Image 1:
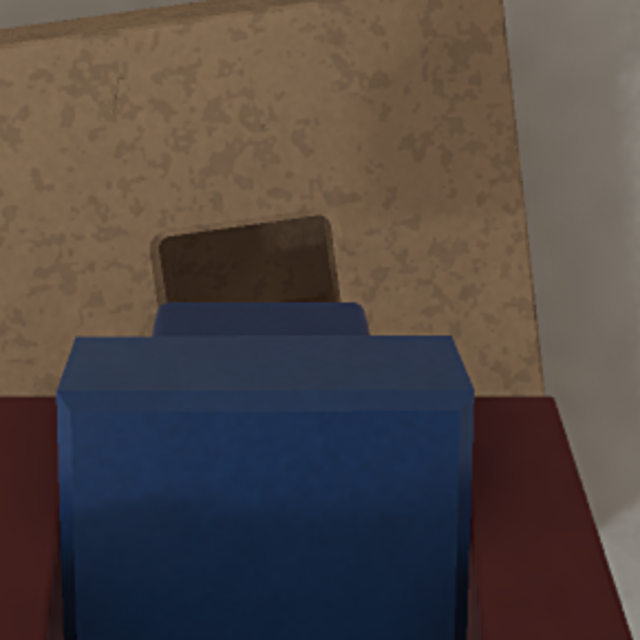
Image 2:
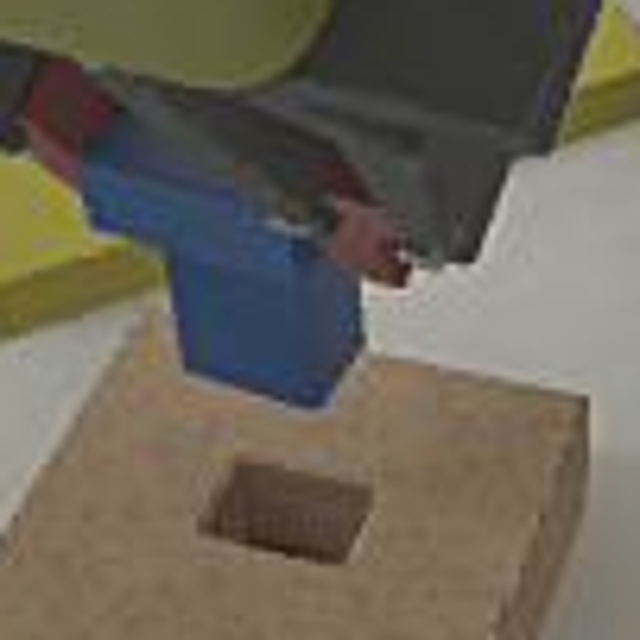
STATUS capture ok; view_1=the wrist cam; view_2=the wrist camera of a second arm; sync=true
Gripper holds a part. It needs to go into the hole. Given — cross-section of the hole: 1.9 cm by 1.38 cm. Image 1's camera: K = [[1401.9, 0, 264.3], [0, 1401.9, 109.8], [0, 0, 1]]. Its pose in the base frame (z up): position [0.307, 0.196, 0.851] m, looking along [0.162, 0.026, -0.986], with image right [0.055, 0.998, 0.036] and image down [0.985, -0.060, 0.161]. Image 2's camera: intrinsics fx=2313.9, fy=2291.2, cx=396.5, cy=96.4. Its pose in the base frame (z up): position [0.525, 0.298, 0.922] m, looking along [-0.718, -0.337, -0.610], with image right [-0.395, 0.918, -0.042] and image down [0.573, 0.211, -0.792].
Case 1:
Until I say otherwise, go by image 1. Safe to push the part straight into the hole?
Not yet. Roll the part 8° counterclockwise, as seen from its rear end. Then guide it straight in.

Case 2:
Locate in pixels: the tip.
[260, 373]

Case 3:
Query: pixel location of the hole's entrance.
[252, 288]

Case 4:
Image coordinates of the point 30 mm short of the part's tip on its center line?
[264, 532]

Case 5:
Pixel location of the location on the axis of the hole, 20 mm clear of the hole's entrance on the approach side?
[257, 348]

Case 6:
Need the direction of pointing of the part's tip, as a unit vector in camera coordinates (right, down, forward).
[-0.01, -0.18, 0.98]

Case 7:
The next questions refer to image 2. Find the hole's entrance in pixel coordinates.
[290, 507]

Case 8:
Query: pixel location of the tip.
[274, 354]

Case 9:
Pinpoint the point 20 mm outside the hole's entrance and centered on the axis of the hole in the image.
[278, 395]

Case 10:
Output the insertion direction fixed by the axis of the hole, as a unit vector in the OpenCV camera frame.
[0.04, 0.79, 0.61]

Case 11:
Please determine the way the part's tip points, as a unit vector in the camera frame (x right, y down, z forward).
[0.07, 0.78, 0.62]

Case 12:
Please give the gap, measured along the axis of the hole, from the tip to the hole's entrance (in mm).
27.0 mm

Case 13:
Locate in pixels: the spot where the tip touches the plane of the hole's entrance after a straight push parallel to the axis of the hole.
[290, 507]

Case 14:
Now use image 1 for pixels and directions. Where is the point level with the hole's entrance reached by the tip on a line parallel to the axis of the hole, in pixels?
[252, 288]
